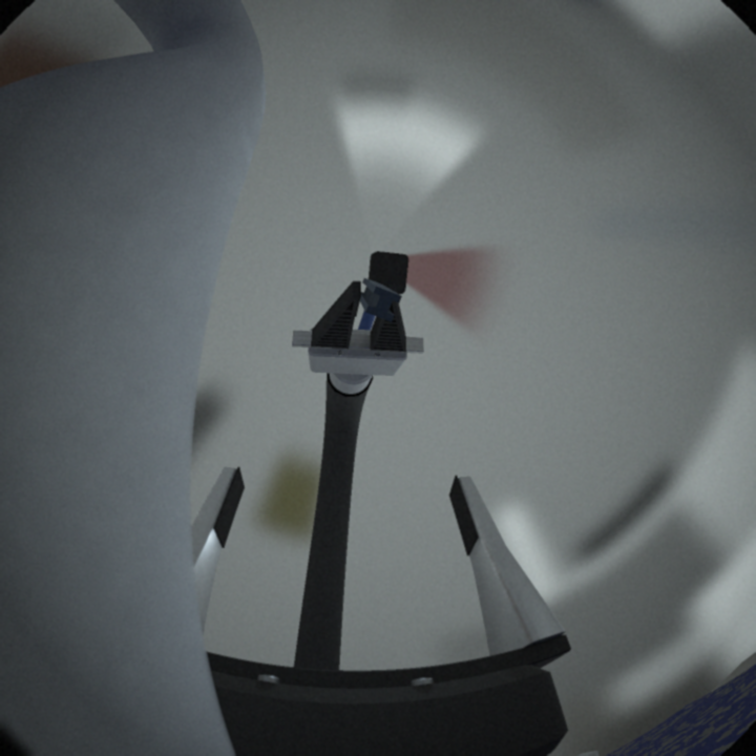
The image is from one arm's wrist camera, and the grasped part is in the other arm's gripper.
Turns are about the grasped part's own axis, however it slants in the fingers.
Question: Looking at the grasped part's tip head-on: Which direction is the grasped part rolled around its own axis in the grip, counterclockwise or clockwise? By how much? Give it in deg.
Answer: 16 degrees clockwise

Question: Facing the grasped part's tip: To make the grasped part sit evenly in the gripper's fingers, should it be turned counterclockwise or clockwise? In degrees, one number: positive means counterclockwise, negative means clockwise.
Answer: 16

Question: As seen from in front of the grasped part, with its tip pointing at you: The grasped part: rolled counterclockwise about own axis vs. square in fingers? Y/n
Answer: no

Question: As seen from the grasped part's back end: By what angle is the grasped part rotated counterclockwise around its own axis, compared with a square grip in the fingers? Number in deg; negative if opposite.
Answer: 16
